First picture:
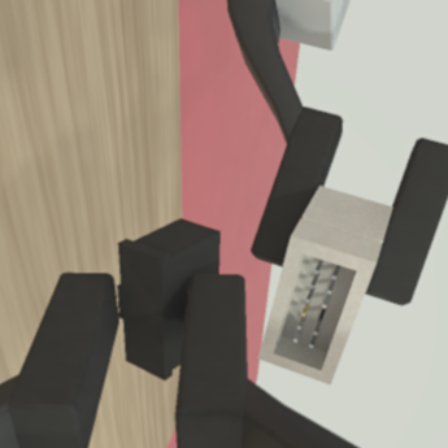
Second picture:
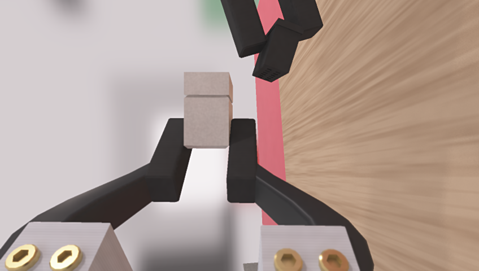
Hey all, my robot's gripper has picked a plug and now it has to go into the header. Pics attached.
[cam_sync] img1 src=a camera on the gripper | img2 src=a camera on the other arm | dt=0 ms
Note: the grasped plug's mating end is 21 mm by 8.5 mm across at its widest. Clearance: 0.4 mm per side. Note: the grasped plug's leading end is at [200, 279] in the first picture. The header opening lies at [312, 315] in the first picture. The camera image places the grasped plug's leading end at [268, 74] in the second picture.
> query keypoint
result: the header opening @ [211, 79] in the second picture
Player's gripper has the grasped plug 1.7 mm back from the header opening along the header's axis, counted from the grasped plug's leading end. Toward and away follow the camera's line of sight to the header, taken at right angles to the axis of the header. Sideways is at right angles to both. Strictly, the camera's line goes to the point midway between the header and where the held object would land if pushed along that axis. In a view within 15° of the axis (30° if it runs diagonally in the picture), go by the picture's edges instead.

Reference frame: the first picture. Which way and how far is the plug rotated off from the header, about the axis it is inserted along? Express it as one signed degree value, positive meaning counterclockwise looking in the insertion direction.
+9.4°

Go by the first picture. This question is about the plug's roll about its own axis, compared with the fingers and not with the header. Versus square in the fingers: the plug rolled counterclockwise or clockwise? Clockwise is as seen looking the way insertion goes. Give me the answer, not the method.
clockwise

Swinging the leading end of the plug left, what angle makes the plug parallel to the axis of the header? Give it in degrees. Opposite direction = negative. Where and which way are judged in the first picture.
16.6

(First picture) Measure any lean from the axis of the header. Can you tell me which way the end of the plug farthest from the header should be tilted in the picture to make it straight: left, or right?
Right
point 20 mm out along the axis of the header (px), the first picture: [282, 385]
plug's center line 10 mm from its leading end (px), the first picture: [163, 301]
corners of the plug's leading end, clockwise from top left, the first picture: [181, 217], [221, 230], [218, 336], [182, 321]
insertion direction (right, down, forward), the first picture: [0.36, -0.52, 0.78]
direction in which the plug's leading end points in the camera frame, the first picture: [0.62, -0.41, 0.67]
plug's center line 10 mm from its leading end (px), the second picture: [276, 48]
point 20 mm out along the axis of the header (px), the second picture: [212, 23]
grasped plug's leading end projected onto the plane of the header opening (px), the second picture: [268, 79]
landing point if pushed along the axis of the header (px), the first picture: [204, 274]
